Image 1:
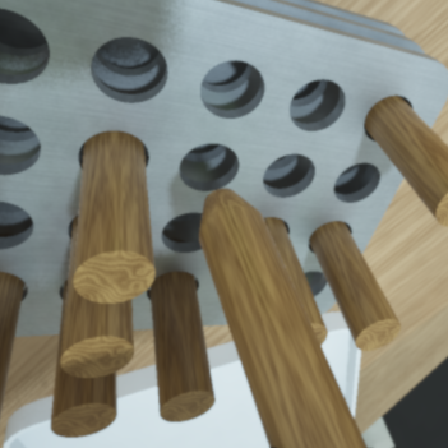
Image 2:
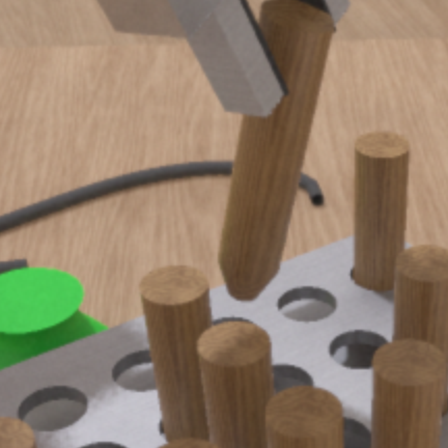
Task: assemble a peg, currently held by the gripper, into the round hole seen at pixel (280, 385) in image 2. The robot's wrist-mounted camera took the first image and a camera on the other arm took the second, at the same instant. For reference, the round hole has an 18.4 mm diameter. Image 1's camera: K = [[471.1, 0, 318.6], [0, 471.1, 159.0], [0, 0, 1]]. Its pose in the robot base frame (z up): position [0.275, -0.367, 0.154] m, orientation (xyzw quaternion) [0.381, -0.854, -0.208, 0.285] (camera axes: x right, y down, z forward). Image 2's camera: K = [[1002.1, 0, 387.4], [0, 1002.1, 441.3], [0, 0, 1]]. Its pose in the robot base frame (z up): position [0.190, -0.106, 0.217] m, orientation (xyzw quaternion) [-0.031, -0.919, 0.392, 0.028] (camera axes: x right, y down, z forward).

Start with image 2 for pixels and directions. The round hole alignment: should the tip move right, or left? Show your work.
Tip at (242, 292), round hole at (280, 385)
Gap along the axis ≈ 27.4 mm
Pushed straight in, it lands at (249, 372)
Its miss has a component of 29.9 px left
Scale that way ≈ 3.6 px/mm
Offset = 29.9 / 3.6 = 8.3 mm
Final answer: Right
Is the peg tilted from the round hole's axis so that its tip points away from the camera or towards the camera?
Away
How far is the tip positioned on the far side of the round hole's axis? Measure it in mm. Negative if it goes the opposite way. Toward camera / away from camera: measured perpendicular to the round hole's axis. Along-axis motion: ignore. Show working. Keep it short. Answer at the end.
Image 2: tip at (242, 292), round hole at (280, 385)
Image 1: tip at (219, 199), round hole at (209, 168)
Let g be the gap along the axis, d the offset away from image 2's camera, and s the offset to the right in image 2
s ≈ -8.3 mm
In image 2 it looks 24.8 mm out along the axis: 0.76 g + 0.65 d + 0.01 s = 24.8
In image 1 it looks 8.3 mm out along the axis: 0.61 g - 0.46 d + 0.65 s = 8.3
Solving: g = 27.3 mm, d = 6.4 mm
Final answer: 6.4
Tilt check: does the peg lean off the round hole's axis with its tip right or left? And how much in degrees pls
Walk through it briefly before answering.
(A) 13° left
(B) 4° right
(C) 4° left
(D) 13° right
Tip at (242, 292)
50 mm back along its center line: (277, 119)
If it were straight, that would be at (226, 110)
The difference has a component of 49.6 px right
At about 4.41 px/mm, that's 49.6 / 4.41 = 11.2 mm
Its rear end leans asin(11.2 / 50) = 13° that way, so its tip points left
Final answer: A
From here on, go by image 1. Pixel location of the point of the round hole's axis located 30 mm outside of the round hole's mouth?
(227, 235)
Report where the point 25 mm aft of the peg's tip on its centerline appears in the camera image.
(253, 283)
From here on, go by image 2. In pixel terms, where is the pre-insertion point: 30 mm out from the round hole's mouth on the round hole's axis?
(275, 296)
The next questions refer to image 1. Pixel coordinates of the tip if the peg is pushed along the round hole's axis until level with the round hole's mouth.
(204, 140)
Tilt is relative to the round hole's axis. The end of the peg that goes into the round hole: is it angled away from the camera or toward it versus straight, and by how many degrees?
Toward the camera, 12°
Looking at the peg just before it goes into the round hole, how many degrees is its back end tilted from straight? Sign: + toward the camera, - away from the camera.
-12°
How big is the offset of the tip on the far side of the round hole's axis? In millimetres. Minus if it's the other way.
-10.4
